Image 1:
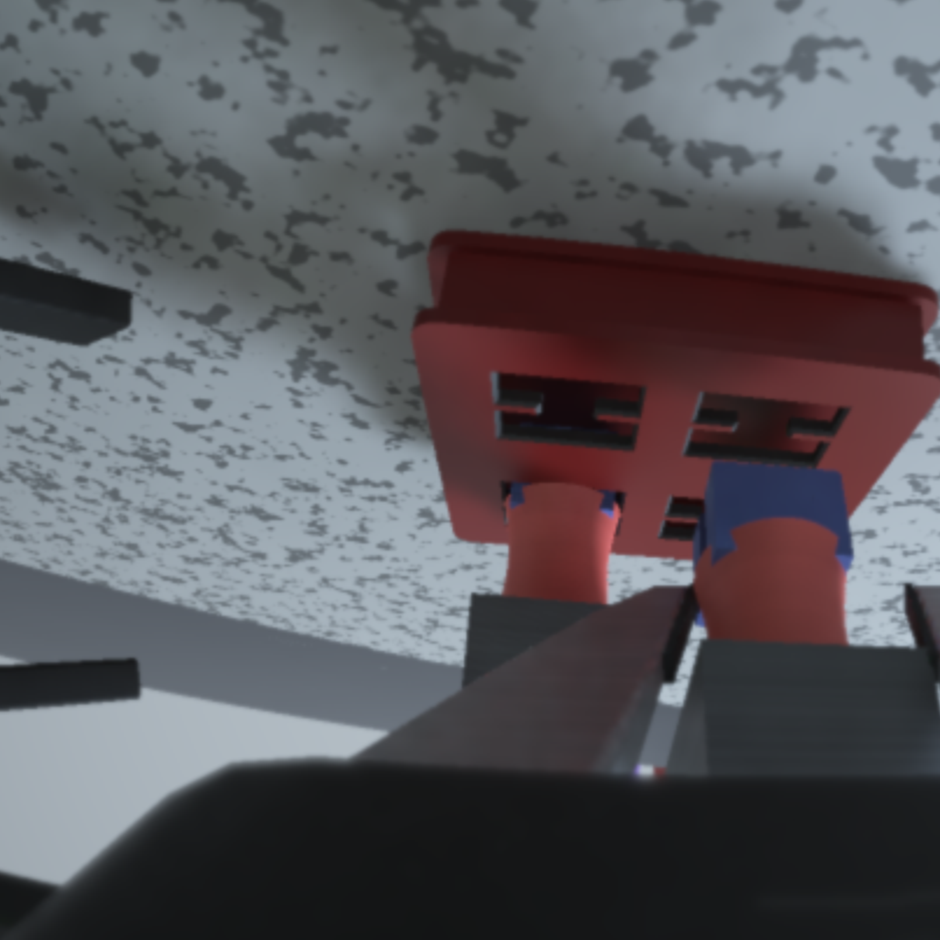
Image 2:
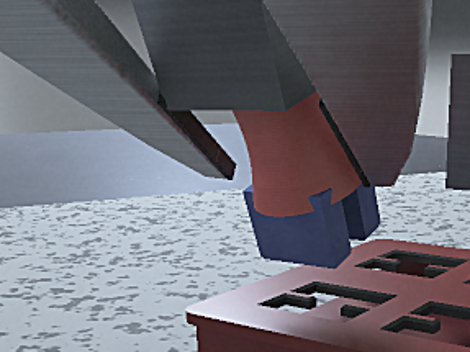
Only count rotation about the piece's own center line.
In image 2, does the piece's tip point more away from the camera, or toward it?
Away
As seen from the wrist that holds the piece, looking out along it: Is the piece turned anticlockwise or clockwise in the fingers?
Clockwise
